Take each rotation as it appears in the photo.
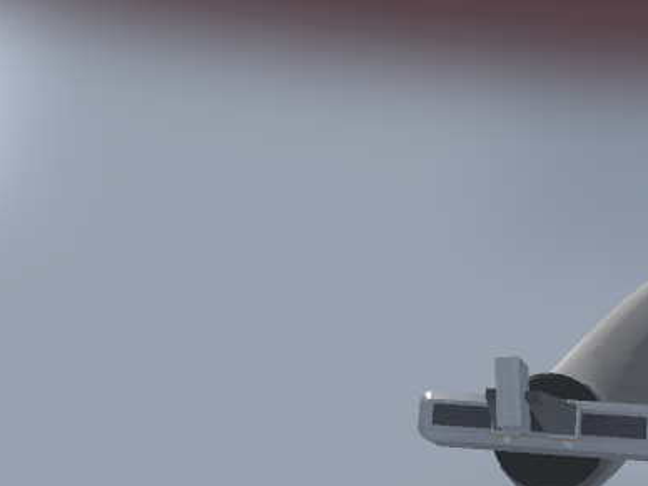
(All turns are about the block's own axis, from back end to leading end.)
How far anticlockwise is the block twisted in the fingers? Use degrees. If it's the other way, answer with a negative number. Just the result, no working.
6

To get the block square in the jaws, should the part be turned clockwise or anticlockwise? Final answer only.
Clockwise
